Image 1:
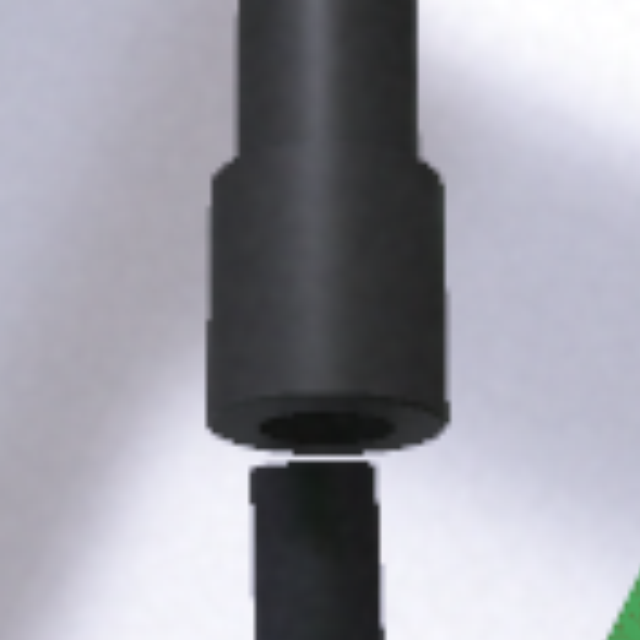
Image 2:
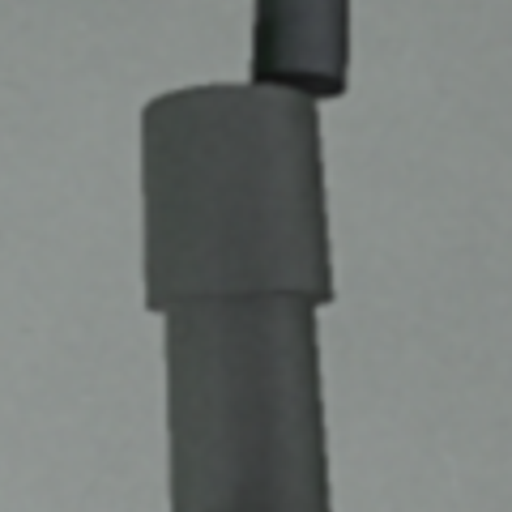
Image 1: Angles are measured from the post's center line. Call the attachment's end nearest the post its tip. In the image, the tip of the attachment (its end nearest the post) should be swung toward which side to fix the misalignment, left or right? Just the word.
right
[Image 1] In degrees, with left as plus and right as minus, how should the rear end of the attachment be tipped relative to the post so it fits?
+2.1°
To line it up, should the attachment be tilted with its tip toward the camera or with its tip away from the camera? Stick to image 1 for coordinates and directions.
Tilt it 6.5° with its tip away from the camera.
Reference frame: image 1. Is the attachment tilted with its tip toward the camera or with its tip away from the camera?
It's tilted 6.5° with its tip toward the camera.
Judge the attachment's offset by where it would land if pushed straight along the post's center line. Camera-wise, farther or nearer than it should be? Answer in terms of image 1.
Nearer
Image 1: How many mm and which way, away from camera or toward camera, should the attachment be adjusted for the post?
5.7 mm away from the camera.
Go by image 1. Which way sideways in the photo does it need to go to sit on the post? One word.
left
